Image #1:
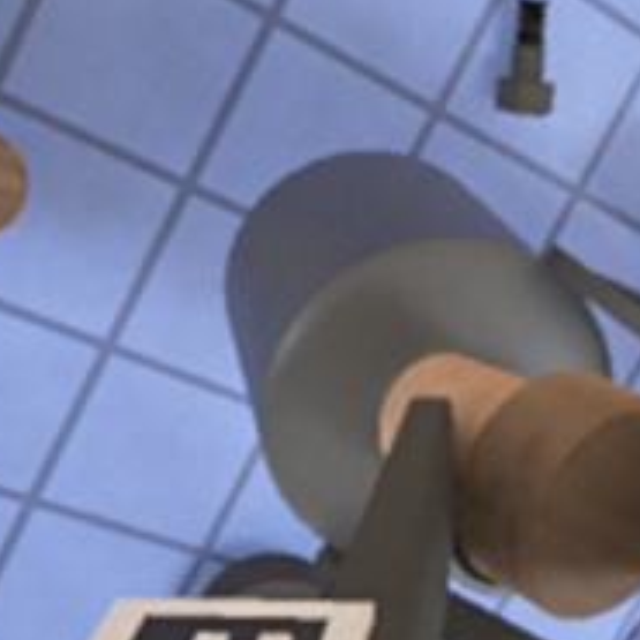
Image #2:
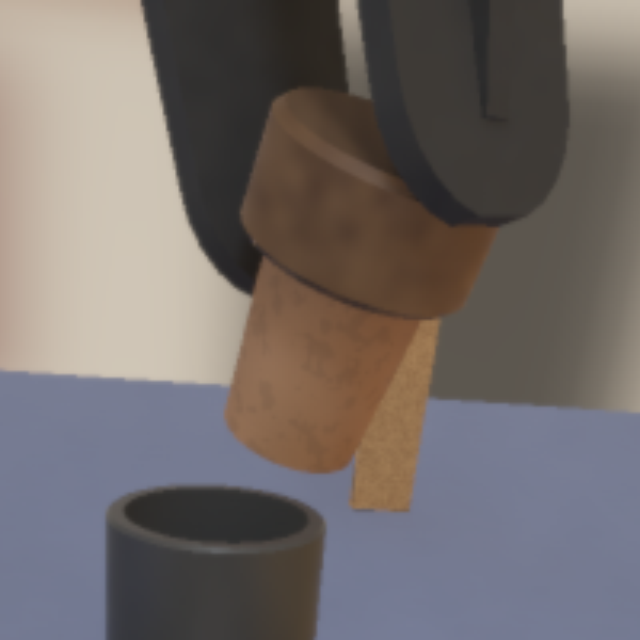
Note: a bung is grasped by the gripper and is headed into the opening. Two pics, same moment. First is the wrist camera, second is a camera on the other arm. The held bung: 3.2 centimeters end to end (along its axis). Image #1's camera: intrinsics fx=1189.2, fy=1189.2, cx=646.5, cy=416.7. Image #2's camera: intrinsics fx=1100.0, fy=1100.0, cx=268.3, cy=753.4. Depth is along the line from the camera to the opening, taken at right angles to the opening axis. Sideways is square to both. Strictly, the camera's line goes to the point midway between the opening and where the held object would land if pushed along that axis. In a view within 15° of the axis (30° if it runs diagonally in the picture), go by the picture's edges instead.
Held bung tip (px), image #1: (436, 416)
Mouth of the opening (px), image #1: (516, 526)
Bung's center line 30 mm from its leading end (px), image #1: (602, 506)
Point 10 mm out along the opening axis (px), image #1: (539, 563)
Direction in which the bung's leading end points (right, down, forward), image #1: [-0.69, -0.31, 0.65]
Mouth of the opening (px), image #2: (216, 513)
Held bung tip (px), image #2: (289, 433)
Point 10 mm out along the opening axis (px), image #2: (221, 411)
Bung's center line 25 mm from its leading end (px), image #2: (369, 217)
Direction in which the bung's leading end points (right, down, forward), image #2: [-0.31, 0.67, 0.67]
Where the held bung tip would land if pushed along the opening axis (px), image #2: (286, 465)
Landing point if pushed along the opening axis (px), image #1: (429, 404)
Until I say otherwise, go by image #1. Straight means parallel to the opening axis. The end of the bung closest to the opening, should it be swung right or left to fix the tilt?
It should be swung right.
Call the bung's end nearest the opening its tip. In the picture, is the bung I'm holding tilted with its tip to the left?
Yes
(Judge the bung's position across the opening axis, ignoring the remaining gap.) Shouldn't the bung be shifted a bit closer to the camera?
No
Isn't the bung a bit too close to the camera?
Yes
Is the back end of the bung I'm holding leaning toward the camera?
No.
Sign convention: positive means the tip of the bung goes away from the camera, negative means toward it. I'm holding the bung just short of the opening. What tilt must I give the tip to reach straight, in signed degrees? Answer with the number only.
9
